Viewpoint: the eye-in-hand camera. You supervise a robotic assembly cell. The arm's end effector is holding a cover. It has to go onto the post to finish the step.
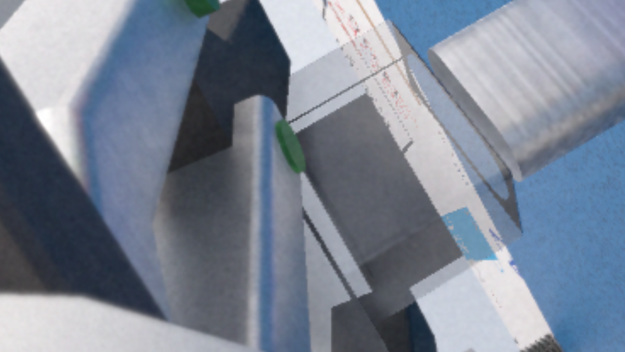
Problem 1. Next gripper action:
It's lined up and straight, so slide it straight on.
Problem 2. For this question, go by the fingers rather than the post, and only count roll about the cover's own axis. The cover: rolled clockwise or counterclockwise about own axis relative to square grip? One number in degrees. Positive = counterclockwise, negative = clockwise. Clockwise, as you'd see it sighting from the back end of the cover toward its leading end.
-30
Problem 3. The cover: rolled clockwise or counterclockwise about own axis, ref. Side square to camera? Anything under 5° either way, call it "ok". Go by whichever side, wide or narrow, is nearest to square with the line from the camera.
counterclockwise
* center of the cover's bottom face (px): (455, 124)
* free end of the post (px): (472, 113)
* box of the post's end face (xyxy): [427, 49, 521, 181]
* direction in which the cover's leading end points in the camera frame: [0.86, -0.49, 0.11]
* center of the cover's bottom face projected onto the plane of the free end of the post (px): (472, 113)
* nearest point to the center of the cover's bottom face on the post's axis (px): (455, 123)
